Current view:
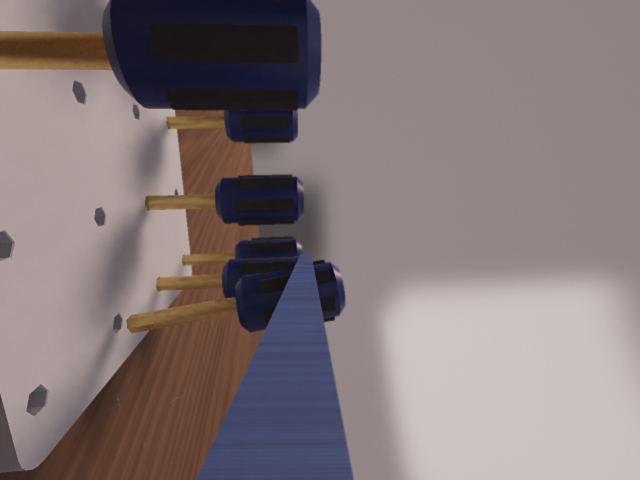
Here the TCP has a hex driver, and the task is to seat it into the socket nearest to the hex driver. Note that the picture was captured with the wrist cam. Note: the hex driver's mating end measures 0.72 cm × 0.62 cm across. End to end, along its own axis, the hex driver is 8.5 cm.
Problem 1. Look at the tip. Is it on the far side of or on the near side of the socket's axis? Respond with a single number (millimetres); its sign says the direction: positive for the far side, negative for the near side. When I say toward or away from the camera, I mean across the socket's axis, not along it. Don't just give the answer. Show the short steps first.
Tip at (130, 324), socket at (118, 323)
Gap along the axis ≈ 5.1 mm
Pushed straight in, it lands at (116, 325)
Its miss has a component of 1.7 px to the near side
Scale that way ≈ 1.31 px/mm
Offset = 1.7 / 1.31 = 1.3 mm
Final answer: -1.3

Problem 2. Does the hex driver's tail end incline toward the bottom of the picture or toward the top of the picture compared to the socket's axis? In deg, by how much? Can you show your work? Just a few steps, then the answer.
Tip at (130, 324)
50 mm back along its center line: (257, 302)
If it were straight, that would be at (258, 316)
The difference has a component of 14.8 px toward the top of the picture
At about 2.49 px/mm, that's 14.8 / 2.49 = 5.9 mm
Its tail end leans asin(5.9 / 50) = 7° that way, so its tip points toward the bottom of the picture
Final answer: Up, 7 deg

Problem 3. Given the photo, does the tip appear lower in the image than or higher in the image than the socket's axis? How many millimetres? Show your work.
Tip at (130, 324), socket at (118, 323)
Gap along the axis ≈ 5.1 mm
Pushed straight in, it lands at (116, 325)
Its miss has a component of 1.5 px toward the bottom of the picture
Scale that way ≈ 2.63 px/mm
Offset = 1.5 / 2.63 = 0.6 mm
Final answer: Lower, 0.6 mm

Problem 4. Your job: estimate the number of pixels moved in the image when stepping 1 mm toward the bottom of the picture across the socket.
2.6

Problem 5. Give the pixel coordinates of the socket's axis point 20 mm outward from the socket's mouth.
(170, 320)

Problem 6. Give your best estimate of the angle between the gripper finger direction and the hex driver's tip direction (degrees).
100 deg

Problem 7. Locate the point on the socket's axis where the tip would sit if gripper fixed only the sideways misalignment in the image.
(131, 322)
